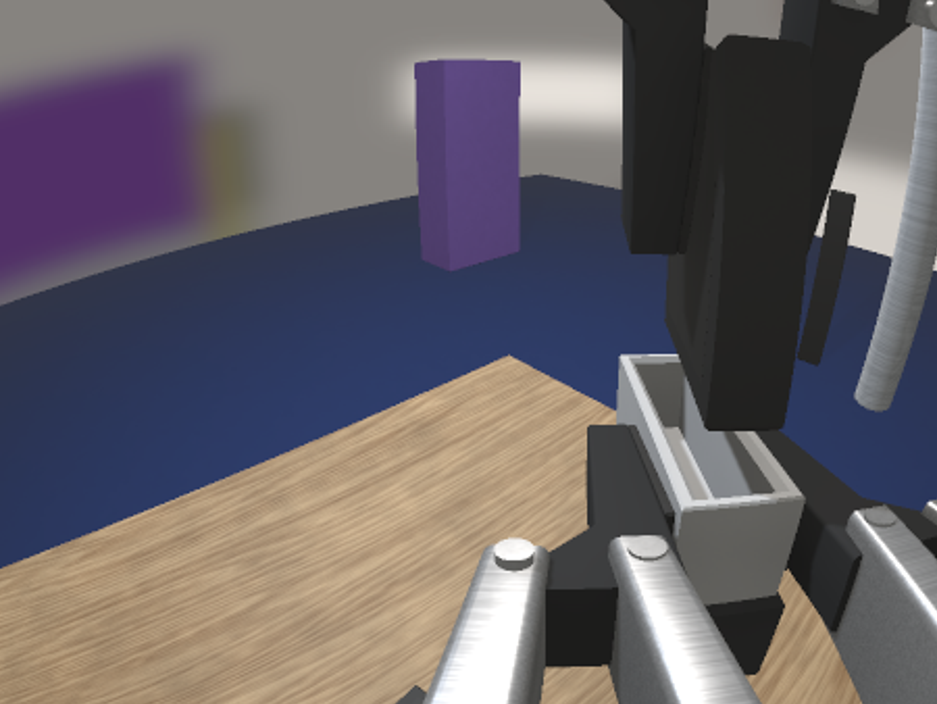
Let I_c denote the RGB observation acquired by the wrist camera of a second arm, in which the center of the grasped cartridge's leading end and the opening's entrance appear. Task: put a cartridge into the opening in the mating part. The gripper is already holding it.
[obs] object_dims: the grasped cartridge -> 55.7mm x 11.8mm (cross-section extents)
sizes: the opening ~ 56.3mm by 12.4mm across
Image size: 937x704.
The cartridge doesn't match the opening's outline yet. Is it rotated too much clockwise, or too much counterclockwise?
It's rotated too much clockwise.
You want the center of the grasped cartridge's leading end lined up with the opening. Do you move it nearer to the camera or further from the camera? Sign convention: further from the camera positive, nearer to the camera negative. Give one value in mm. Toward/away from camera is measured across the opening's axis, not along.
-4.1
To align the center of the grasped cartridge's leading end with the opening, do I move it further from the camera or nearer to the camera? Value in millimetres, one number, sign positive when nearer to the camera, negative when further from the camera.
4.1
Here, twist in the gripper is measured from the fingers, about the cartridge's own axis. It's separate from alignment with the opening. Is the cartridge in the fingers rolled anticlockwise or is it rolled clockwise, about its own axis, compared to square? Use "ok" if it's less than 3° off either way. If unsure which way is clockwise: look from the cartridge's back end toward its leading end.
clockwise
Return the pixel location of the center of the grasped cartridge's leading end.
(709, 365)
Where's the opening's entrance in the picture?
(690, 408)
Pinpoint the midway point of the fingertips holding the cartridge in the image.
(714, 235)
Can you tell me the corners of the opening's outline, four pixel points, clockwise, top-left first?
(634, 358), (684, 357), (779, 487), (698, 494)
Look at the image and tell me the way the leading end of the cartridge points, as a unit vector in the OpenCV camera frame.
[0.00, 0.97, 0.23]
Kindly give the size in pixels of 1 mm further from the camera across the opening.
2.2
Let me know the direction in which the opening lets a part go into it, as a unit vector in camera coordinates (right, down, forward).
[0.00, 0.97, 0.23]
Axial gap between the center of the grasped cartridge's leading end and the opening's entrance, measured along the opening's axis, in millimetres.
7.5 mm
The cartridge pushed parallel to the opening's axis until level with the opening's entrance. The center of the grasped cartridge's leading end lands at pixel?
(705, 401)
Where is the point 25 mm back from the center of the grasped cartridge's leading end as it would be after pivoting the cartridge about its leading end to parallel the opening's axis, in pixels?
(719, 232)
